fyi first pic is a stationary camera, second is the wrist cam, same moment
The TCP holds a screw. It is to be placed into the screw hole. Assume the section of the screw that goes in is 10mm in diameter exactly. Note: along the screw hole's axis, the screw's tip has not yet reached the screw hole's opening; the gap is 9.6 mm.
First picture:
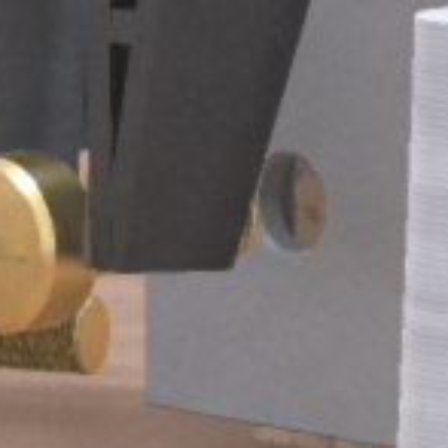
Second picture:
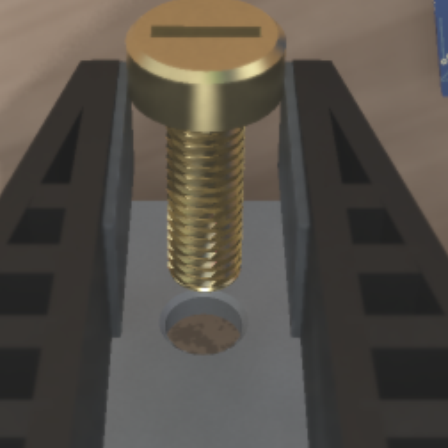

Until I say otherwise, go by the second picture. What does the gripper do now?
It's lined up and straight, so push it straight in.
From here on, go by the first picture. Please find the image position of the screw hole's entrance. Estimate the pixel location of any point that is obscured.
(287, 205)
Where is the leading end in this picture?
(227, 213)
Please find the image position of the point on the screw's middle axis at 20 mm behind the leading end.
(98, 231)
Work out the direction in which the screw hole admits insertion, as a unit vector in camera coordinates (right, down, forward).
[0.71, -0.22, 0.67]
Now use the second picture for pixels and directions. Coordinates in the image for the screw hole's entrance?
(203, 320)
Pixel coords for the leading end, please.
(204, 267)
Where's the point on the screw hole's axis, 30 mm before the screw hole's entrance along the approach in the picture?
(203, 142)
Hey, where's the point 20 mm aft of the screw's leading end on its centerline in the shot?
(205, 145)
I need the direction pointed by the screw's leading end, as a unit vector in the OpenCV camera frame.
[0.00, 0.89, 0.46]
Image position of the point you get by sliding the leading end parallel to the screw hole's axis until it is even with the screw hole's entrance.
(205, 321)
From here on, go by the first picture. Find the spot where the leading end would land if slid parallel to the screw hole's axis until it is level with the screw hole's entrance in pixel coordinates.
(286, 204)
